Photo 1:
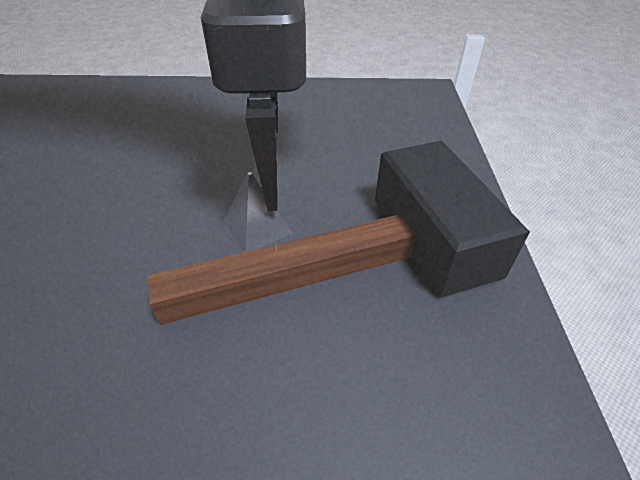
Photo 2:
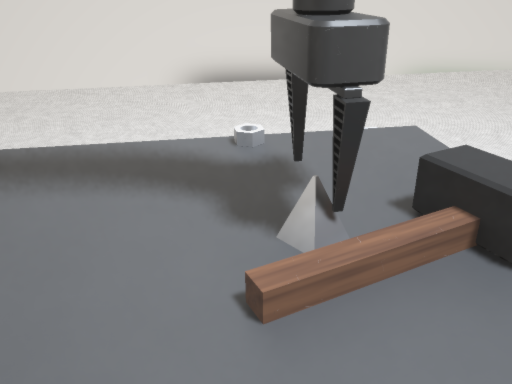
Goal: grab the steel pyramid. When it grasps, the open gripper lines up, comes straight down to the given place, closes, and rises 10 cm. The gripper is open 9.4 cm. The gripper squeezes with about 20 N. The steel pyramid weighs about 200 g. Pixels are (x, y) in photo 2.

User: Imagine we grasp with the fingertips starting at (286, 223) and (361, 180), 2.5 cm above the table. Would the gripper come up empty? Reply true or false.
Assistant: false
